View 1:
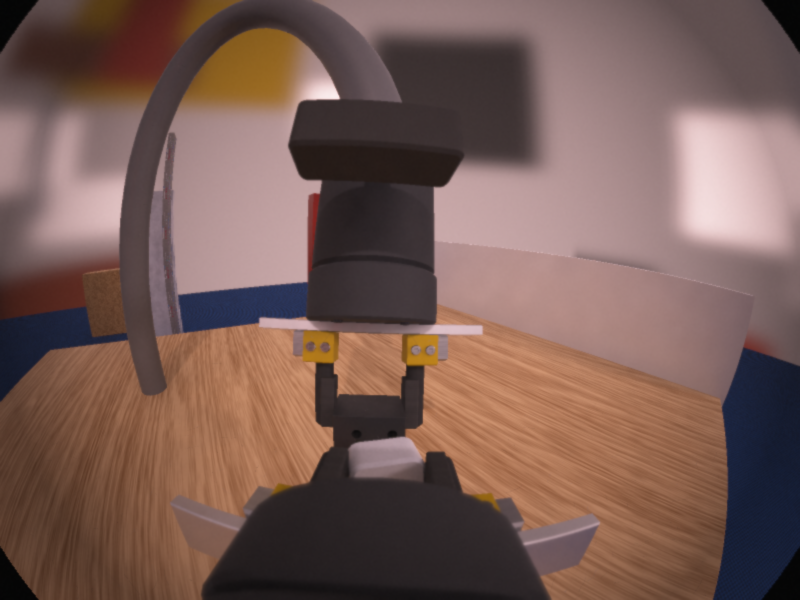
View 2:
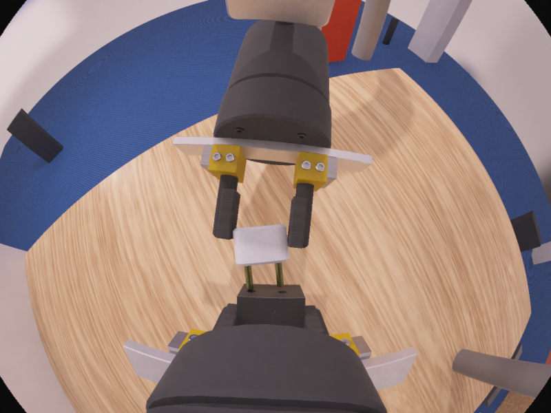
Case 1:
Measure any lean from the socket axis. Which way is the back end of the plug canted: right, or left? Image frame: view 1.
It's canted right.
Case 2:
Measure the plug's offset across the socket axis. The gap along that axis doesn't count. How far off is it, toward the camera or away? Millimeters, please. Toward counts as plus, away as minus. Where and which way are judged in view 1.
-3.5 mm
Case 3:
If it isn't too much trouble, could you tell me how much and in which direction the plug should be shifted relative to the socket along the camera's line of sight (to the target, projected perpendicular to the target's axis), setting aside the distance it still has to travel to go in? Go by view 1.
3.5 mm toward the camera
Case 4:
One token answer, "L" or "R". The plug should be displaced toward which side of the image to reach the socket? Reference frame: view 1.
L
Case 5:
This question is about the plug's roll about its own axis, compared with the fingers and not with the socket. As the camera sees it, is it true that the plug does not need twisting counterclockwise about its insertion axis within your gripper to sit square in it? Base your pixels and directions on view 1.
Yes
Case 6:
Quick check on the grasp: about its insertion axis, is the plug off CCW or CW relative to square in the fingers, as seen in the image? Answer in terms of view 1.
CCW
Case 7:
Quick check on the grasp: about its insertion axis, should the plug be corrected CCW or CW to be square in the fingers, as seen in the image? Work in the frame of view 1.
CW
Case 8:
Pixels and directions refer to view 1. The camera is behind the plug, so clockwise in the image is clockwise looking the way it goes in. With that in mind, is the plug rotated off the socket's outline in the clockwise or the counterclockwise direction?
It's rotated off in the counterclockwise direction.
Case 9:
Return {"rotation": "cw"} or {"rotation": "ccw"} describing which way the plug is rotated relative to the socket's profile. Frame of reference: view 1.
{"rotation": "ccw"}
